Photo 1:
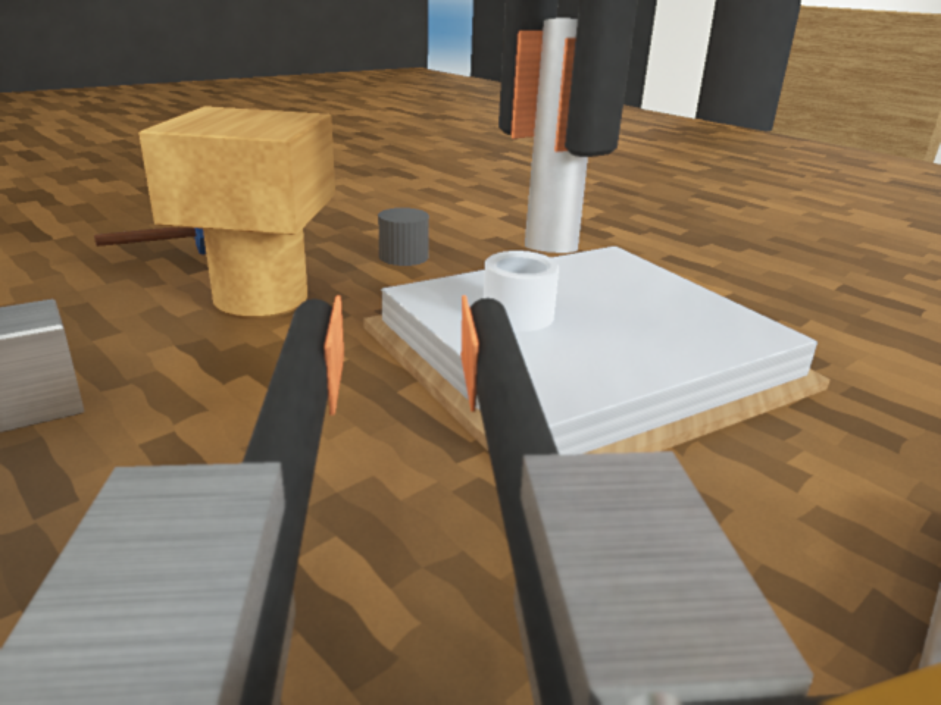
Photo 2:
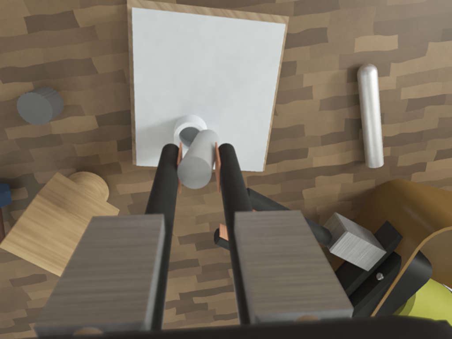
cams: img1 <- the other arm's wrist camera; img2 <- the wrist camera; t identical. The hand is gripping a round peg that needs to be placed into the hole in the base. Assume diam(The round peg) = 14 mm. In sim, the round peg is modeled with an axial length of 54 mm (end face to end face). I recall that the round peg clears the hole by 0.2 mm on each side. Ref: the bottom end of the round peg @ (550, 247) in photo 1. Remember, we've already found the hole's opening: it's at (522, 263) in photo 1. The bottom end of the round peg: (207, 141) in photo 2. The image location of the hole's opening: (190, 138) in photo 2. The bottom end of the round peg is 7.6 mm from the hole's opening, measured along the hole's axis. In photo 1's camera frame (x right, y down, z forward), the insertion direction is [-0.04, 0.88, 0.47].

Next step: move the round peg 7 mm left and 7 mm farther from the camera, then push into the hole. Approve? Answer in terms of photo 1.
Not yet. Tilt the round peg's back end 10 deg closer to the camera, pivoting on its tip. Then make that move, and slide it straight in.
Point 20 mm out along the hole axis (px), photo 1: (527, 192)
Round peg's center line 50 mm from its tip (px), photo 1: (571, 43)
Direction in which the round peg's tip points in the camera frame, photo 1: [-0.06, 0.95, 0.31]
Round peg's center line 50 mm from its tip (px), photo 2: (195, 169)
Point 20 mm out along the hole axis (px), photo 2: (189, 151)
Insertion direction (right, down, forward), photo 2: [-0.09, -0.42, 0.90]
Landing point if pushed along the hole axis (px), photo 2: (207, 136)
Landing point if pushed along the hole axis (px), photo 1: (548, 274)

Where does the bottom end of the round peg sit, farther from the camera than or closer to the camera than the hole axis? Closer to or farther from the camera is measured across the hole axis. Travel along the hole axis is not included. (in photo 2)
Closer

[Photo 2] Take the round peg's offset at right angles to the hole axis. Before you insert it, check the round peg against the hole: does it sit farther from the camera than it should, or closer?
Closer

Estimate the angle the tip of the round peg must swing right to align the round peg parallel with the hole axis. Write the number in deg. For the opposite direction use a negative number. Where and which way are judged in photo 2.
-7
